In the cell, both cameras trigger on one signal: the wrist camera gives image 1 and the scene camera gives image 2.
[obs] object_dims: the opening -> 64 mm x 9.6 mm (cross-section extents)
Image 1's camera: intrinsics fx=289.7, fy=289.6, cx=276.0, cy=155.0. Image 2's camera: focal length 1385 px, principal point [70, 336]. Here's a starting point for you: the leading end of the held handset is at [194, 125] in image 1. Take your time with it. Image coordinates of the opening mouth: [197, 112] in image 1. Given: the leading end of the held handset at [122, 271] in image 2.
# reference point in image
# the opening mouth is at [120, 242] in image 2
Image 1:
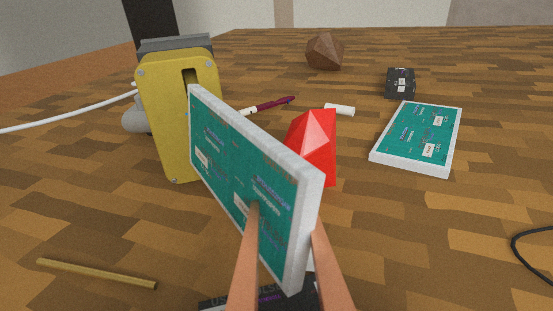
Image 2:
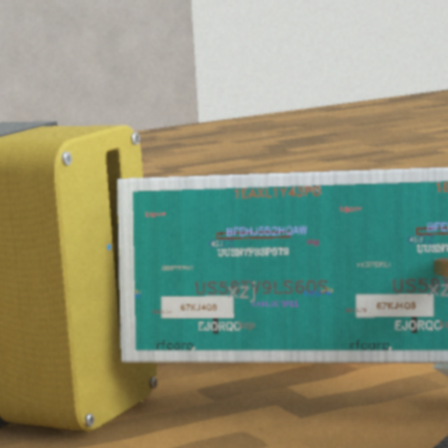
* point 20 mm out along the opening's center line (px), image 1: [198, 122]
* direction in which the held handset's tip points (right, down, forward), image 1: [-0.54, -0.42, 0.73]
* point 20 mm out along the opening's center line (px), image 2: [171, 243]
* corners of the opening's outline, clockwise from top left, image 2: [105, 152], [120, 147], [134, 327], [120, 334]
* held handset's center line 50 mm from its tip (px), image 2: [267, 268]
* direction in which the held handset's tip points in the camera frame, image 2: [-0.96, 0.00, 0.27]
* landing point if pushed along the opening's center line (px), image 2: [115, 270]
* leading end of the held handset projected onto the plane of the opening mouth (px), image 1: [193, 124]
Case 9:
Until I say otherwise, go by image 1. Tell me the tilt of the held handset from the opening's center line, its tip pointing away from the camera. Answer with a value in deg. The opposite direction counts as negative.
1.5
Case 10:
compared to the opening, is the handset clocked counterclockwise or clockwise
clockwise
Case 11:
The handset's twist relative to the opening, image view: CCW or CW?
CW
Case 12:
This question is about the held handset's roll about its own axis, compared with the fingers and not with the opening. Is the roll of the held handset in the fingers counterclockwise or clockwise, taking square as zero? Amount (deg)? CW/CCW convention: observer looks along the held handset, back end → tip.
clockwise, 11.4 deg
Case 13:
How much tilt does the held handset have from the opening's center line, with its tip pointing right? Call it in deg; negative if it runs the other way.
-17.2
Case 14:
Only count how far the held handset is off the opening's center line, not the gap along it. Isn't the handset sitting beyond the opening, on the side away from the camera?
Yes
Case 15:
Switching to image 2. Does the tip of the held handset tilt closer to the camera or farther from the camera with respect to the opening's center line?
closer
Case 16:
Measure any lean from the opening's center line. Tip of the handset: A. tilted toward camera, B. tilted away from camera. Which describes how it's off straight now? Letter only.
A
